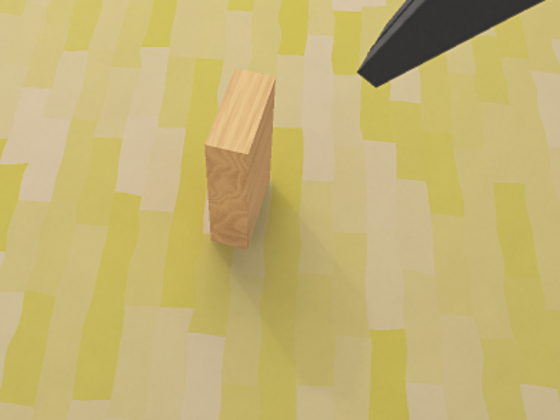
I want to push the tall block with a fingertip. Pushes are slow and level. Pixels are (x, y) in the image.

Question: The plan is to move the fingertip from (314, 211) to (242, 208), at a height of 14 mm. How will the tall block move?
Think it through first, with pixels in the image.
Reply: In the image, it goes mostly left.
The center of mass is at (241, 163). Projected to the push's height, it's at (241, 190).
The push's line passes below the center of mass.
Pushing left, below the center of mass, turns it clockwise.
Answer: It slides, and turns clockwise by about 20° (seen from above).
